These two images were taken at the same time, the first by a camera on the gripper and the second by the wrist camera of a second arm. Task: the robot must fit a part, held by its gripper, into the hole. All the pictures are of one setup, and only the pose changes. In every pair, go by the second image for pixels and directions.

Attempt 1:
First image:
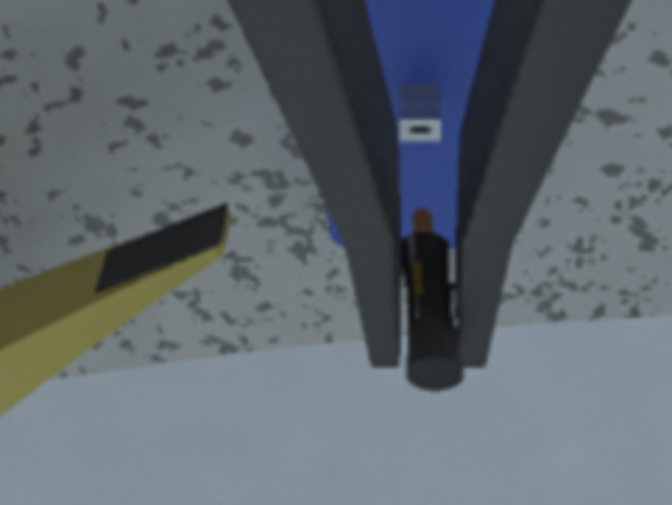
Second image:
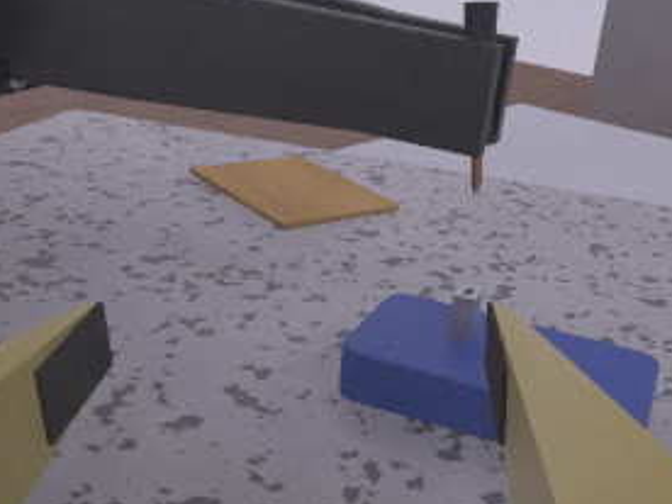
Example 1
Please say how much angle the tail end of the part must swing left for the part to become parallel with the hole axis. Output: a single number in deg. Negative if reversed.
-6.6

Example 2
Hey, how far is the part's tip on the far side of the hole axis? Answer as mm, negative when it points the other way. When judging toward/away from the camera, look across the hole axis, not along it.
0.6

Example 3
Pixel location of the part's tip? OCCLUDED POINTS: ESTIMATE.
(476, 192)

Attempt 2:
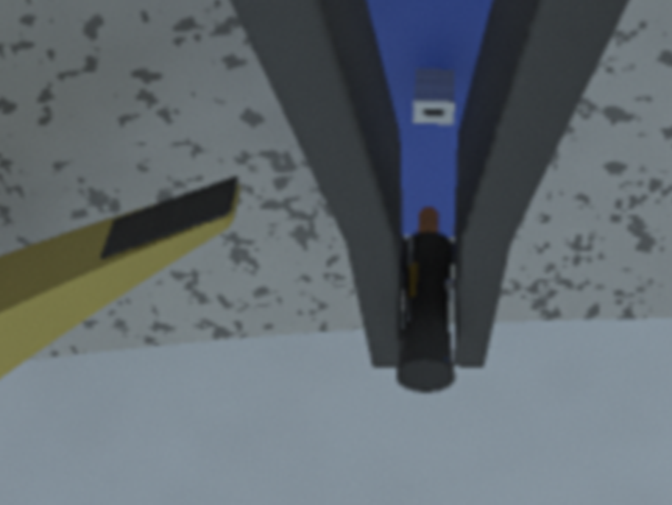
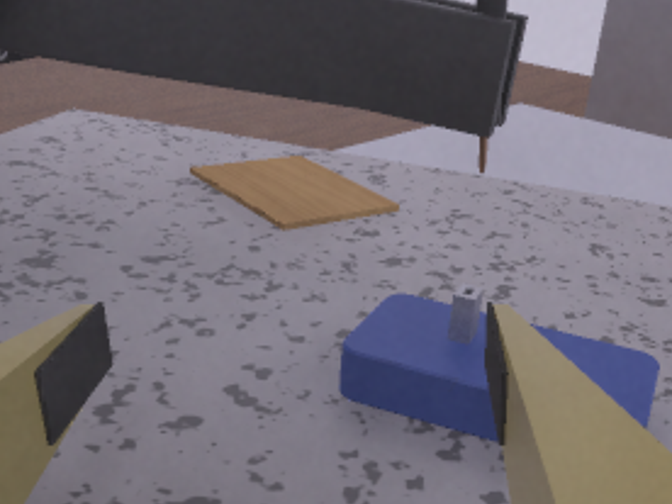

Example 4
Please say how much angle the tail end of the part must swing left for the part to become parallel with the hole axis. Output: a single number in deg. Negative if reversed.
-5.0

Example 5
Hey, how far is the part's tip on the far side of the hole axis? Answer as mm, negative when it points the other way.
-0.6

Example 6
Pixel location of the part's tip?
(482, 172)

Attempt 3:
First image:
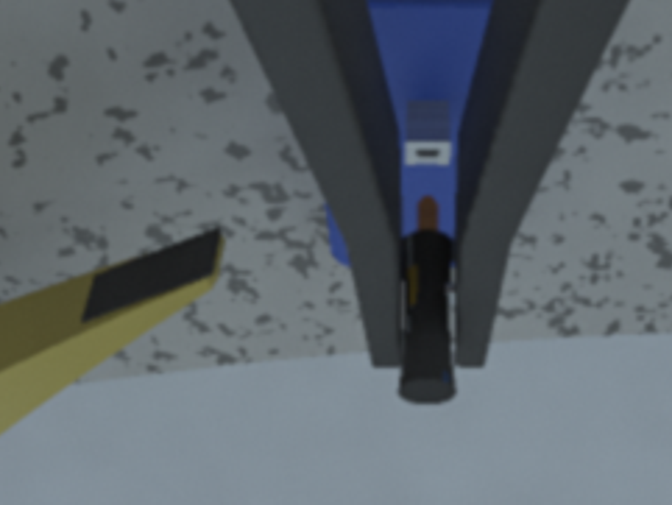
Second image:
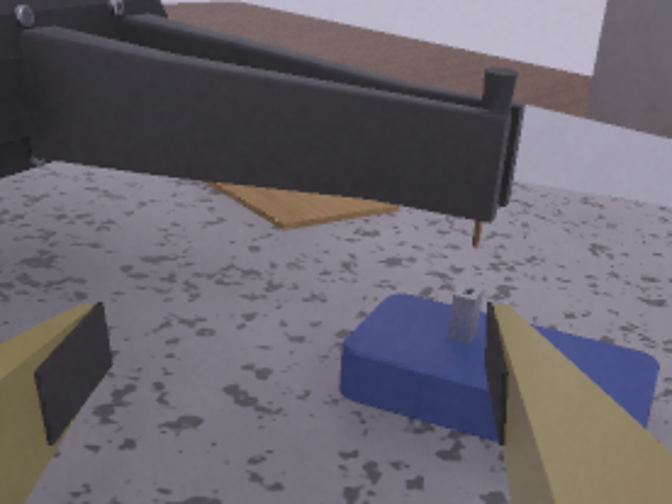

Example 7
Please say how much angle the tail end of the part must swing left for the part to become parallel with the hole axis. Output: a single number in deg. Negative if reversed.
0.0

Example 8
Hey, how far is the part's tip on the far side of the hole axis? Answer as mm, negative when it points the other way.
0.0

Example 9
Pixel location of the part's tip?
(475, 247)

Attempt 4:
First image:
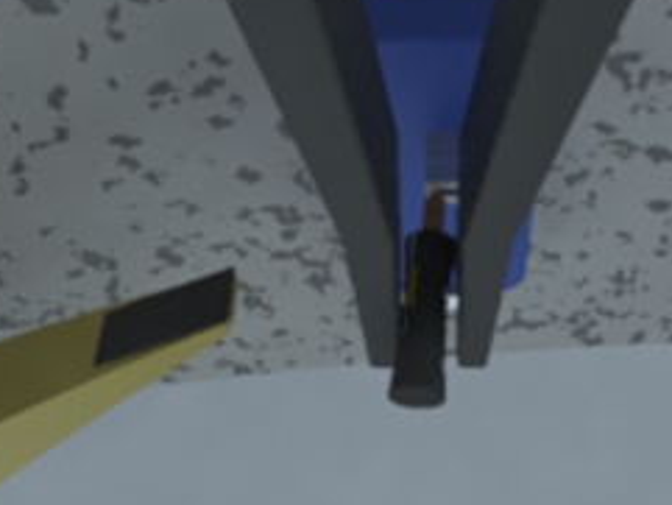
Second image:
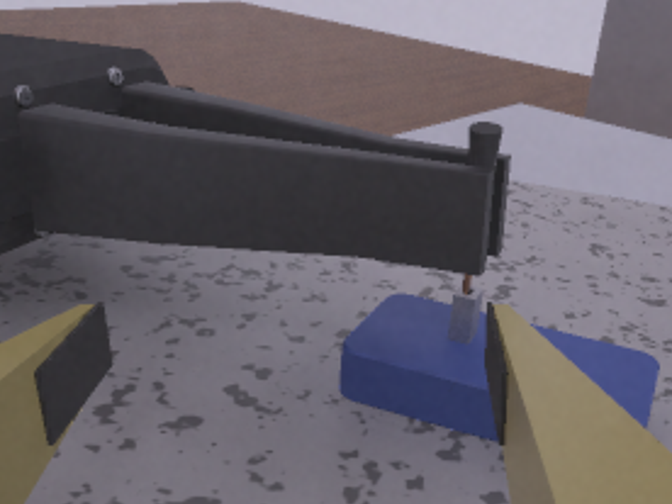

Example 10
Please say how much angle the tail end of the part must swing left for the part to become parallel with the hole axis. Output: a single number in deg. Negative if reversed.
-1.1

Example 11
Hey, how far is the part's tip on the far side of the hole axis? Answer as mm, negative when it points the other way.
-2.1

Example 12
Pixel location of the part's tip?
(465, 293)

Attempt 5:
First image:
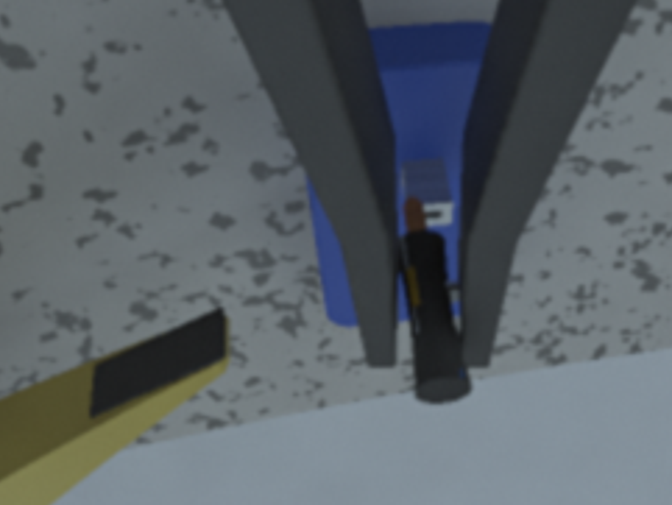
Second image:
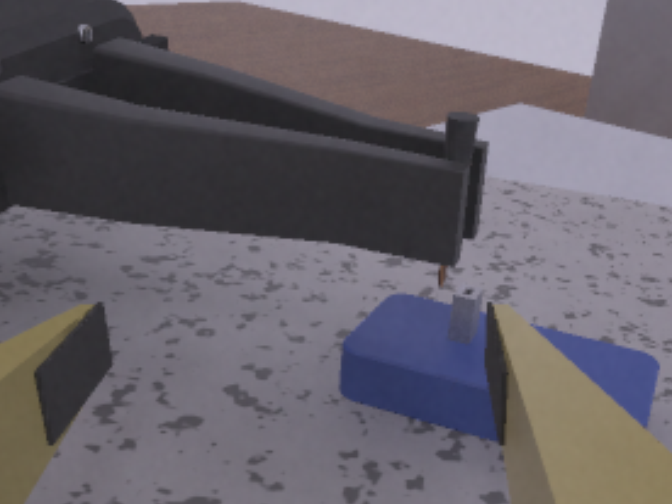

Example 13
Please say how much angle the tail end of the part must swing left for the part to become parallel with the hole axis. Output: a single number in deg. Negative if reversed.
0.0

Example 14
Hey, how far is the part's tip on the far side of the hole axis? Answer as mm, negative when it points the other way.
-1.8

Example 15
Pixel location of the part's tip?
(440, 285)
